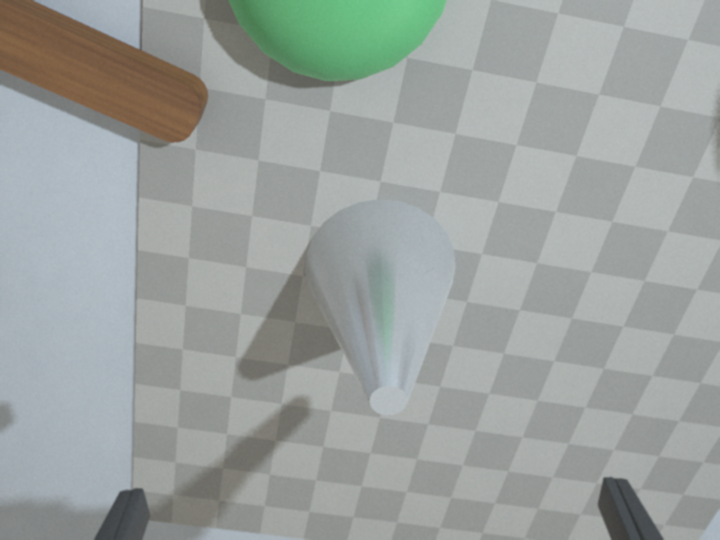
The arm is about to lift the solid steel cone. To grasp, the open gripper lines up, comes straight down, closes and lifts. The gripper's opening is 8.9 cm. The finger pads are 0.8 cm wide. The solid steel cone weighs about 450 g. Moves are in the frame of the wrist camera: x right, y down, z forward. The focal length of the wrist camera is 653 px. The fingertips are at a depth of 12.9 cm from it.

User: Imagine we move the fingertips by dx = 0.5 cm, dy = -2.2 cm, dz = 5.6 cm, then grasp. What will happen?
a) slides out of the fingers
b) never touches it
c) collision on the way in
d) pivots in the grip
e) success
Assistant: e

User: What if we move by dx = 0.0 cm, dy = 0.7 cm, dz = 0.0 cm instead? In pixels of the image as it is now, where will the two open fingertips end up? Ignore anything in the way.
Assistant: [147, 533] and [599, 523]

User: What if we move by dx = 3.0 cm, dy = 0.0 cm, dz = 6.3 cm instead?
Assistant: [319, 425] and [624, 417]
